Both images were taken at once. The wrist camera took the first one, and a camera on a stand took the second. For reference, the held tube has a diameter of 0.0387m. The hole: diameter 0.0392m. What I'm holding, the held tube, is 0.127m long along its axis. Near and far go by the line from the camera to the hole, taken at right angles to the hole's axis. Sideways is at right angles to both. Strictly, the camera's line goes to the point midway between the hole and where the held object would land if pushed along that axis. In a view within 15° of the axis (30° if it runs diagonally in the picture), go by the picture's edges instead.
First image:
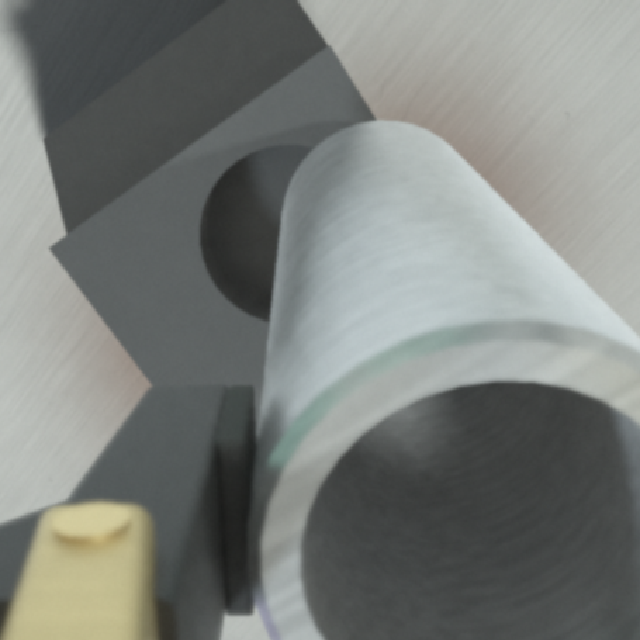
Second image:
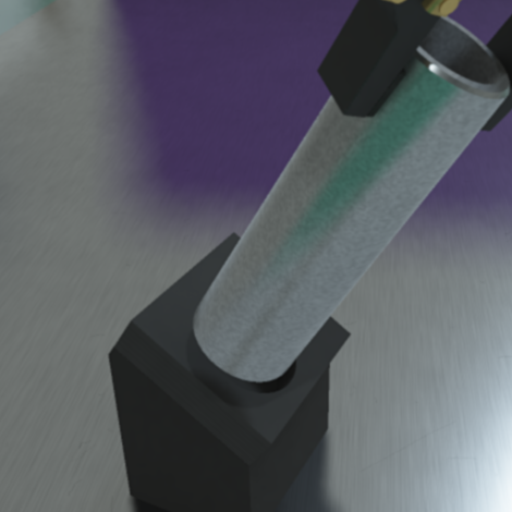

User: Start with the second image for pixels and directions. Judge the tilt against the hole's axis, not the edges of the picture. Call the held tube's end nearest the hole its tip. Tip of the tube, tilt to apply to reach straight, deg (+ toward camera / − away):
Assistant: -2°

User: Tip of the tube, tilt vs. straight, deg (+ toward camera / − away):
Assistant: 2°

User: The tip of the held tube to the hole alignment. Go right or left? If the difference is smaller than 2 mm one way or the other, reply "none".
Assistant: Right

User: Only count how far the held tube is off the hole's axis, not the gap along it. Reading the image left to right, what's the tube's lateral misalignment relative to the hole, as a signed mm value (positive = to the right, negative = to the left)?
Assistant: -5.7 mm

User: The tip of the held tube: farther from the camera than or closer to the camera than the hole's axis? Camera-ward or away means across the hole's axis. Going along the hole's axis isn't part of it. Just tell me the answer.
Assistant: Closer

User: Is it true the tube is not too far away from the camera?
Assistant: Yes

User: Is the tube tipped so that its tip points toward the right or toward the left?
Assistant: Its tip points toward the right.
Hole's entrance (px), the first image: (288, 237)
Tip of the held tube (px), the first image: (380, 223)
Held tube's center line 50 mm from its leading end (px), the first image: (404, 292)
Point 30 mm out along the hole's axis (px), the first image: (285, 262)
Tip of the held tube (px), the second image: (244, 335)
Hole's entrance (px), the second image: (252, 349)
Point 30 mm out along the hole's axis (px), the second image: (289, 305)
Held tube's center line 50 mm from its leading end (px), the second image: (310, 242)
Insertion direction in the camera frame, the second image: [-0.50, 0.60, 0.62]
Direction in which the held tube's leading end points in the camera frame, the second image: [-0.48, 0.65, 0.60]
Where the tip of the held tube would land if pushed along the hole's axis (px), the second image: (217, 367)
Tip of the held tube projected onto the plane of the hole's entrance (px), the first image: (373, 208)
